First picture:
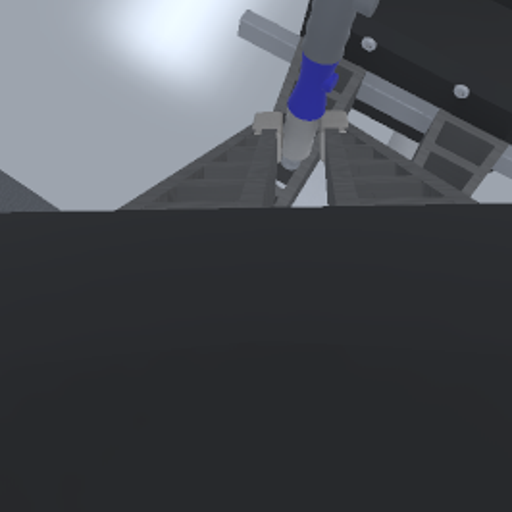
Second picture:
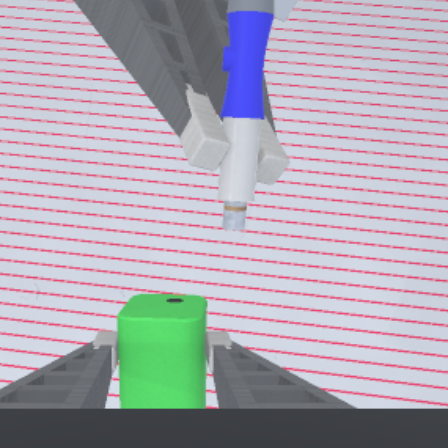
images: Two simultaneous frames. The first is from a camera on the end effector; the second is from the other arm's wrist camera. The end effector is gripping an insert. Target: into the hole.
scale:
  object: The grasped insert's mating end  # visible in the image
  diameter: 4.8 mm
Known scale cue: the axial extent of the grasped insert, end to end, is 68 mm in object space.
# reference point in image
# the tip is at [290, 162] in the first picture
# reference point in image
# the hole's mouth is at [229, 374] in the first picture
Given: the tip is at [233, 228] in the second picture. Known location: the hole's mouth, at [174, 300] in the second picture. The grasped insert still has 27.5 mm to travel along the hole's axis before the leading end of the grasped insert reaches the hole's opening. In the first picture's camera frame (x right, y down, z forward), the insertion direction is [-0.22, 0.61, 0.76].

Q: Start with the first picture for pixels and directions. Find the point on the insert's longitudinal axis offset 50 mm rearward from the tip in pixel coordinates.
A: [330, 20]
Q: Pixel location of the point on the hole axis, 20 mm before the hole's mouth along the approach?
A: [241, 346]
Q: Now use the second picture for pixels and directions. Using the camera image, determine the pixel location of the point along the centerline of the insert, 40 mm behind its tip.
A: [249, 25]
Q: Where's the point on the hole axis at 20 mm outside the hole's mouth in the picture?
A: [174, 234]
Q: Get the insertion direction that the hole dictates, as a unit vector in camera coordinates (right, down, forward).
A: [0.01, 0.96, 0.28]
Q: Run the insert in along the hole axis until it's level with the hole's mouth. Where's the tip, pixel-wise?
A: [230, 349]
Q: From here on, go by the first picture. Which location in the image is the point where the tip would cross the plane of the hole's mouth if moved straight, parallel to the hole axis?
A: [271, 214]
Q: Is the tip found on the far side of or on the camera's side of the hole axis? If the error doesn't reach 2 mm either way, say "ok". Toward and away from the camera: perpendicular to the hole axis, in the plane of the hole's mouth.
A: far side
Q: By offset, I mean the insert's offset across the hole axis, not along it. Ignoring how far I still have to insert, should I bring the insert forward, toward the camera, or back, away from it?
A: I should bring it forward.
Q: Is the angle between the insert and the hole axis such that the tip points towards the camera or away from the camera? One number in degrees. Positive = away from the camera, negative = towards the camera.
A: -2
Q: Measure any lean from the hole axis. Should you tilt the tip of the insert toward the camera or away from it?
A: away
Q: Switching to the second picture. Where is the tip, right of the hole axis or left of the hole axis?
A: right
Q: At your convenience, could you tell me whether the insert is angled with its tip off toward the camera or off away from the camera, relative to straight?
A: Away
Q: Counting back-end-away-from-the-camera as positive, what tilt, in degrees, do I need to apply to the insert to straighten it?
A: 2 degrees
